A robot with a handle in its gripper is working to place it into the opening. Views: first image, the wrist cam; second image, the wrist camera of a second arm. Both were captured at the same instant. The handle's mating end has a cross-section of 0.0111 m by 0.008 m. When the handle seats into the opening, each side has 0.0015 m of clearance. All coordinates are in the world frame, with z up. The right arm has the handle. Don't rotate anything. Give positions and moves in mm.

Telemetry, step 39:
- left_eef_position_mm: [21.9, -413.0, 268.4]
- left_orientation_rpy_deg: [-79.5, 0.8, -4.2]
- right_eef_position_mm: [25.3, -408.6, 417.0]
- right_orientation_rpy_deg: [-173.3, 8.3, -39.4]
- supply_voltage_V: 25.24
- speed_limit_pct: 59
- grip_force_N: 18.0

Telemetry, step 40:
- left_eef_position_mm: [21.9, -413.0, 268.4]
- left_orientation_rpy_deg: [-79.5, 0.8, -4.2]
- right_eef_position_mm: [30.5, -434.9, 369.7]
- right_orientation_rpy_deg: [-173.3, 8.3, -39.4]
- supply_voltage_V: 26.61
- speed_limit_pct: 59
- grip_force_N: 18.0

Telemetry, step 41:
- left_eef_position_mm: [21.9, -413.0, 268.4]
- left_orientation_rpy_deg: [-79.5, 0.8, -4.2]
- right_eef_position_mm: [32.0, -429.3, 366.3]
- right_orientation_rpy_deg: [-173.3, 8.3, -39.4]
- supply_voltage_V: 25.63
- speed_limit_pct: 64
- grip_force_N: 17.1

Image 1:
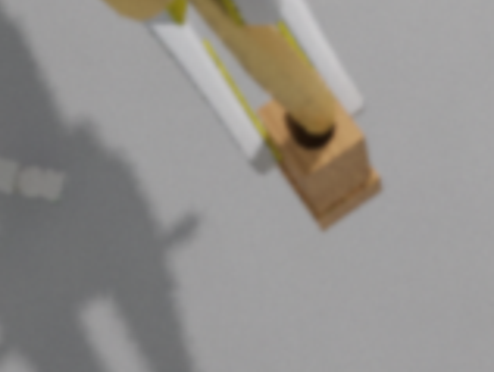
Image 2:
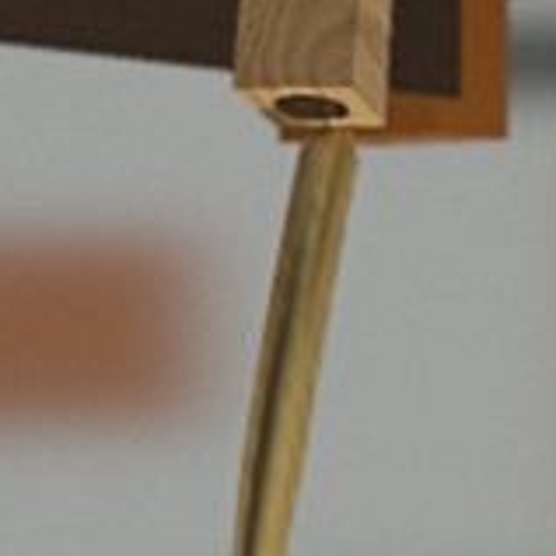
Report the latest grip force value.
17.1 N
